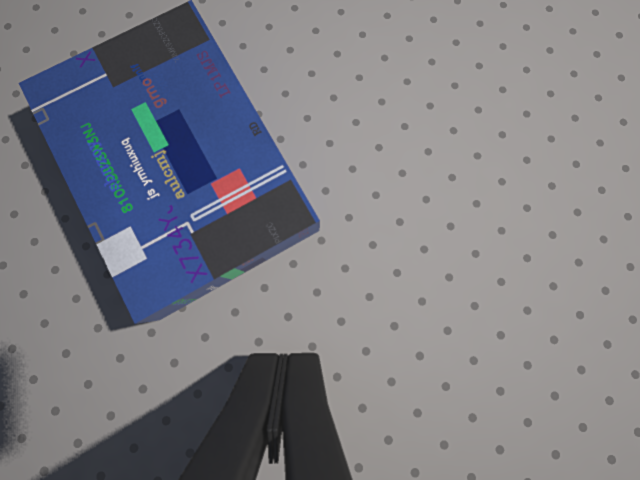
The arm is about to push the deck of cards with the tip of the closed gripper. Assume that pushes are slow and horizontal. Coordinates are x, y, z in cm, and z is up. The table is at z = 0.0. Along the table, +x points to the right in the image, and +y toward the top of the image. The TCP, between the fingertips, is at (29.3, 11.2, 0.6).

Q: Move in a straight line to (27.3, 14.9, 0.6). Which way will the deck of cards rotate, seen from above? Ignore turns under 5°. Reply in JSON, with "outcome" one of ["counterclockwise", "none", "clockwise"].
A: {"outcome": "none"}

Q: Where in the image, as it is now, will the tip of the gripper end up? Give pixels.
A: (222, 246)

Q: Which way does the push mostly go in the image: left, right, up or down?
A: up

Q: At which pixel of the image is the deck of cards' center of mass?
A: (175, 160)

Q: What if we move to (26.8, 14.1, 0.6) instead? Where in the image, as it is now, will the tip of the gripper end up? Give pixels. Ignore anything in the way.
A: (205, 271)

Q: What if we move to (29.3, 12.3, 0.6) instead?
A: (284, 329)
